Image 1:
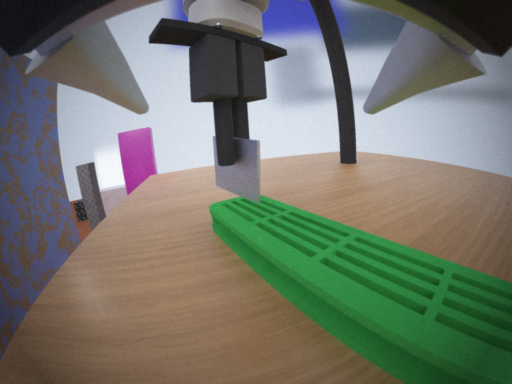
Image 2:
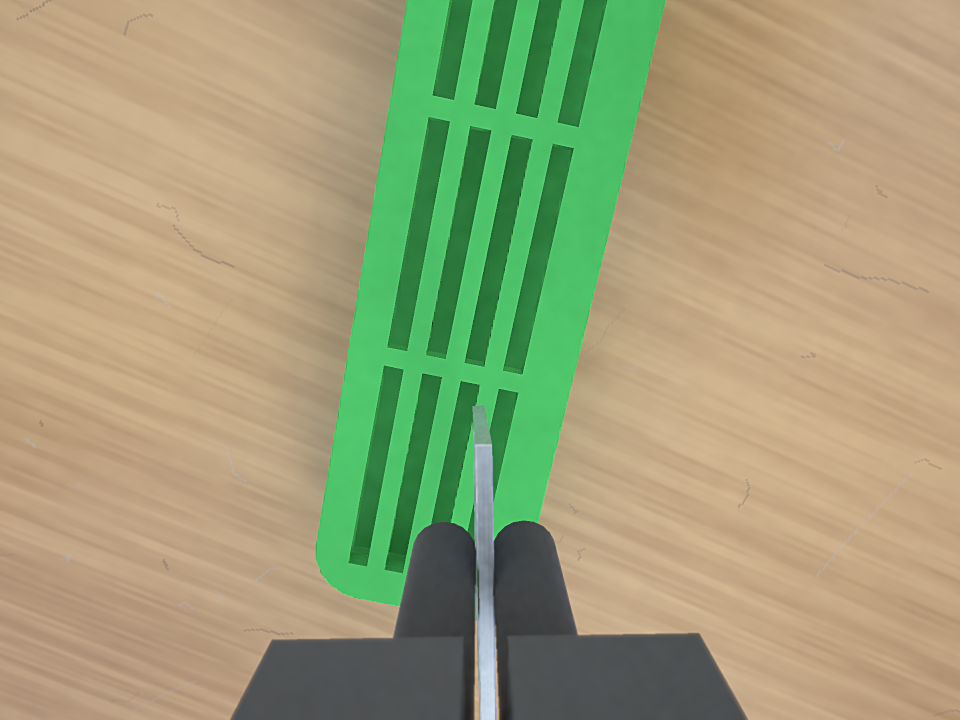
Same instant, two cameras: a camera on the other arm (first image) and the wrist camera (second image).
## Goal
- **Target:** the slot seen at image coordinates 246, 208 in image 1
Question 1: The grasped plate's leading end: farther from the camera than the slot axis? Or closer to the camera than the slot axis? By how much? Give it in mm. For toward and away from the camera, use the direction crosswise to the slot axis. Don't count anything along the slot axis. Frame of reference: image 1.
3.2 mm closer

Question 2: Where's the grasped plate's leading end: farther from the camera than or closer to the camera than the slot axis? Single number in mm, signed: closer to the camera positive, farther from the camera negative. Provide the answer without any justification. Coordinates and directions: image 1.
3.2

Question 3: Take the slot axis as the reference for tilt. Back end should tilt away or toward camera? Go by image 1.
away

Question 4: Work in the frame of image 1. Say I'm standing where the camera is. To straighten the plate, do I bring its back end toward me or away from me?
Away

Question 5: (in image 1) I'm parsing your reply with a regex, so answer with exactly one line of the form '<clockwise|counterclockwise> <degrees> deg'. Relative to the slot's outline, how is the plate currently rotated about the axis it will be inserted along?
counterclockwise 13 deg

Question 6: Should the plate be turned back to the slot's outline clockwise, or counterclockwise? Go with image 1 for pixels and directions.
clockwise

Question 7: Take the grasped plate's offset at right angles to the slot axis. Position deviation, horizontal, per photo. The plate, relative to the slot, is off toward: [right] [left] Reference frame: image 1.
Left

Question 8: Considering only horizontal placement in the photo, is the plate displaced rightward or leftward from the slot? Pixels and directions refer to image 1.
It's displaced leftward.

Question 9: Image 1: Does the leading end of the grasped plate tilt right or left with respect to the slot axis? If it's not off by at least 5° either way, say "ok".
ok
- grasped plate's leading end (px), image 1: (235, 193)
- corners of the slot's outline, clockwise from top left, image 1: (230, 202), (235, 200), (267, 216), (261, 218)
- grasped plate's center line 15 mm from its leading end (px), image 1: (234, 173)
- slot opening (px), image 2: (449, 484)
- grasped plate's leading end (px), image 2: (480, 516)
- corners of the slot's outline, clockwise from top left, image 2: (460, 380), (480, 384), (438, 580), (420, 576)
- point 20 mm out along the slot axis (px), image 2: (444, 522)
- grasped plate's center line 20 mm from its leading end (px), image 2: (482, 549)
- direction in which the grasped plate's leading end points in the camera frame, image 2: [-0.02, -0.08, 1.00]
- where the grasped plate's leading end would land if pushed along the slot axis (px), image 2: (480, 490)
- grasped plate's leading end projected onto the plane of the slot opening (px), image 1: (237, 210)

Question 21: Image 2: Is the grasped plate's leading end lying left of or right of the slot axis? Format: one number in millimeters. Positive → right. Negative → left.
7.5

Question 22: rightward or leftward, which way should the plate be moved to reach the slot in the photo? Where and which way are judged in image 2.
leftward
